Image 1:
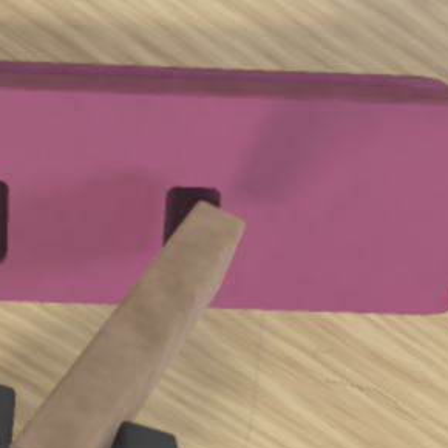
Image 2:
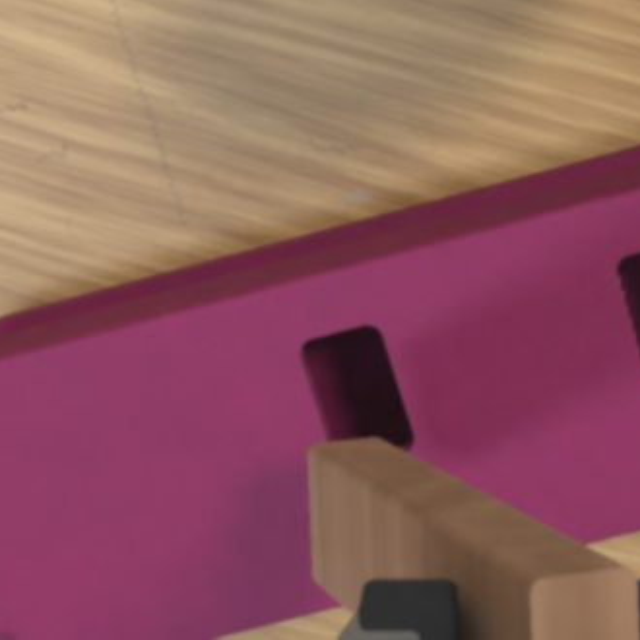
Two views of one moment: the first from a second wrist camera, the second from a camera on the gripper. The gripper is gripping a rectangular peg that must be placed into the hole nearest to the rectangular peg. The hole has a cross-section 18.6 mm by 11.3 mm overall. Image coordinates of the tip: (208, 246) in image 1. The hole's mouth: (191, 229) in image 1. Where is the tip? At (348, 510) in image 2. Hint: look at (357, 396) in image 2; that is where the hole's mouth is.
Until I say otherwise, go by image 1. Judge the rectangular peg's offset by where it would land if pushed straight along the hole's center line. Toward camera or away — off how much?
5.4 mm toward the camera.

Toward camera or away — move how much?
5.4 mm away from the camera.

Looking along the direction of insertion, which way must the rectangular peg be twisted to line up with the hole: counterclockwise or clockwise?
counterclockwise

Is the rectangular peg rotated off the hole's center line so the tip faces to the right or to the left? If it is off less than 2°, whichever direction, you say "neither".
right

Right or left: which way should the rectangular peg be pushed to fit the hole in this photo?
It should be pushed to the left.

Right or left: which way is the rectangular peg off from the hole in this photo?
It's off to the right.
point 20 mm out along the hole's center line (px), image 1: (202, 270)
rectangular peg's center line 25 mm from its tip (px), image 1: (160, 314)
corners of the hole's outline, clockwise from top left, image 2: (295, 343), (378, 321), (418, 449), (337, 470)
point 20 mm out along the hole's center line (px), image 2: (339, 458)
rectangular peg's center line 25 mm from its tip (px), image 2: (410, 552)
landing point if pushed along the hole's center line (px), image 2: (367, 437)
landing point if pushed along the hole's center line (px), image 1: (194, 203)
